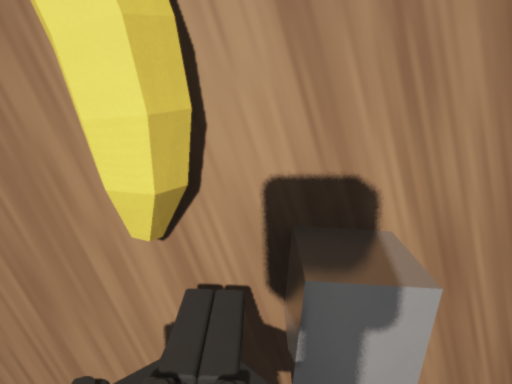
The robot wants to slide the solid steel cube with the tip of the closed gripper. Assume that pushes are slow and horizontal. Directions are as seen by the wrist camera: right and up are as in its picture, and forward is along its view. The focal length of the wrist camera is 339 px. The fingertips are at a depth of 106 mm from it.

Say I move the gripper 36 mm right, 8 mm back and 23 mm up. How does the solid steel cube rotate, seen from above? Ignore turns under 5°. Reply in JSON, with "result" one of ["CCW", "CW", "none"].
{"result": "CW"}

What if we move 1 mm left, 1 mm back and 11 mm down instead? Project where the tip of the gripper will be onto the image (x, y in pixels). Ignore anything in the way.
(212, 347)

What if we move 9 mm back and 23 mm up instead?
(211, 240)
